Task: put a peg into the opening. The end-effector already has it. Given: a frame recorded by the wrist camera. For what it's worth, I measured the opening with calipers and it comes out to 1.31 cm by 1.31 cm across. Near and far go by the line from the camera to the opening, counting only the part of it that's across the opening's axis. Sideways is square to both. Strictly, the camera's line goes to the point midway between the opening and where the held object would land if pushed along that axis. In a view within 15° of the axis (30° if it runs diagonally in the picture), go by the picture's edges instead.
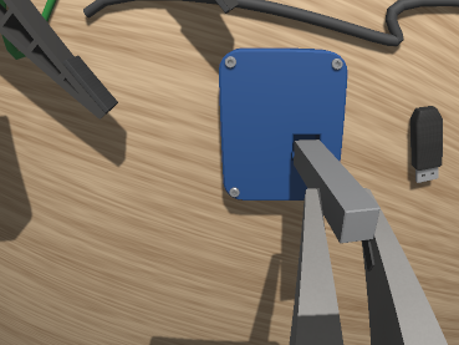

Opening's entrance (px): (306, 148)
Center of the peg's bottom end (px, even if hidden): (306, 151)
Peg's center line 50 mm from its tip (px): (347, 207)
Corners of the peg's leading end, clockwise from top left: (295, 141), (317, 140), (316, 161), (294, 163)
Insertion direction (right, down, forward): [0.00, -0.43, 0.90]
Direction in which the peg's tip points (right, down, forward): [-0.14, -0.43, 0.89]
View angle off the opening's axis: 21.7 deg
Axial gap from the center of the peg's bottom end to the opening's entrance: 6.2 mm
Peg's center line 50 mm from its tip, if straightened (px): (326, 208)
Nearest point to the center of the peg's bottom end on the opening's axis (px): (307, 152)
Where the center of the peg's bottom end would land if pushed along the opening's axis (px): (304, 147)

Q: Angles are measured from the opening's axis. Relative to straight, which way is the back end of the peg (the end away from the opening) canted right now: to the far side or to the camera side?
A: Far side

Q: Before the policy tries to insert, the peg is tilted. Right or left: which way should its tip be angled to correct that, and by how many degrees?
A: Right, 7.5 degrees

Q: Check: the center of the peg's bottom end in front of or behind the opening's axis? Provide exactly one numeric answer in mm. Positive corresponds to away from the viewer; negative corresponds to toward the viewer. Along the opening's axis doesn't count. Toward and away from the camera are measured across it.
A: -0.8
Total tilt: 8.2 deg
